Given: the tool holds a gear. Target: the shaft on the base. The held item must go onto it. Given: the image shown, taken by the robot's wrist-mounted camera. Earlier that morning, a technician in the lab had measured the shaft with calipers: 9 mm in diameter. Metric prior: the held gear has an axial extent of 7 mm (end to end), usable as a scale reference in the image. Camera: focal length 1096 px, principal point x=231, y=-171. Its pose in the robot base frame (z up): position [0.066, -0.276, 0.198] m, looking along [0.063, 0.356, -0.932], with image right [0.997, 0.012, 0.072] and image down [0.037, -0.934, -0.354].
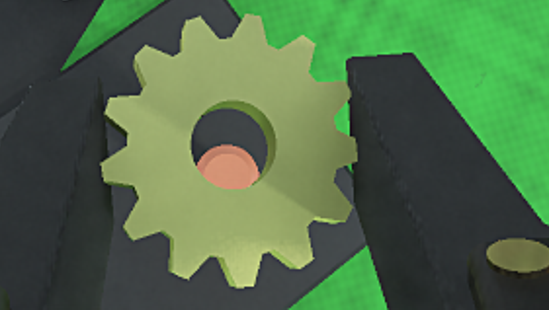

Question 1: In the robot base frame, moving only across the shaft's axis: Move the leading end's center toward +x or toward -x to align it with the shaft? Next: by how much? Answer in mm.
1.6 mm +x

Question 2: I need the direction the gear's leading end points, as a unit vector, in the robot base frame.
[-0.03, 0.00, -1.00]

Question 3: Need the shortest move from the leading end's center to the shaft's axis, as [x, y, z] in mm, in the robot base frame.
[1.6, -2.0, 0.0]

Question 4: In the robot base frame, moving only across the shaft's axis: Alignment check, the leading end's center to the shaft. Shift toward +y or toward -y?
-y

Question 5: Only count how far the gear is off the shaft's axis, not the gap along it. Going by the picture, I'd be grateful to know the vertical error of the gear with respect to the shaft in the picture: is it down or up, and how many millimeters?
Up, 2.0 mm

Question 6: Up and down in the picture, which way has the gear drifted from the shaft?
Up

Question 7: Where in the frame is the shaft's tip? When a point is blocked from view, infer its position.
x=227, y=178

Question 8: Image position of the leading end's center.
x=227, y=149

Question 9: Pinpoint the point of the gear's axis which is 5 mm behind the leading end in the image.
x=231, y=146

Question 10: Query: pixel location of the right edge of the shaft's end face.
x=251, y=178

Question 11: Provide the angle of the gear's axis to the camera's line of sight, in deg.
8

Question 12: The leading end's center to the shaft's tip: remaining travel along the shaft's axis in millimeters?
Hard to tell from nearly end-on: probably 18 to 35 mm. A look from the side would settle it.

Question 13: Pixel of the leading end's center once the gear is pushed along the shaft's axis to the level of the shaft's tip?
x=216, y=162

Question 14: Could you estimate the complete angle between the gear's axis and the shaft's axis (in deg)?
2
